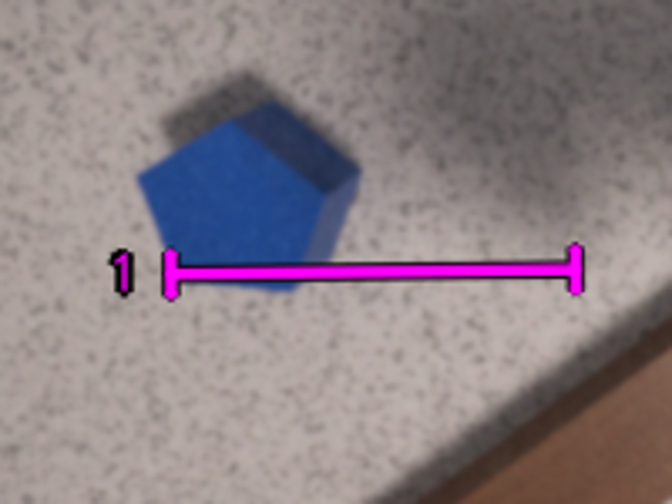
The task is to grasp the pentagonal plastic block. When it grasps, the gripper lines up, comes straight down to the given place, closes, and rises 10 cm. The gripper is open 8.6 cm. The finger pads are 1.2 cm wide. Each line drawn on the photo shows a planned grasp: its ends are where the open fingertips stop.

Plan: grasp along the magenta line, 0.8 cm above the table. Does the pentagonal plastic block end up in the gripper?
No.
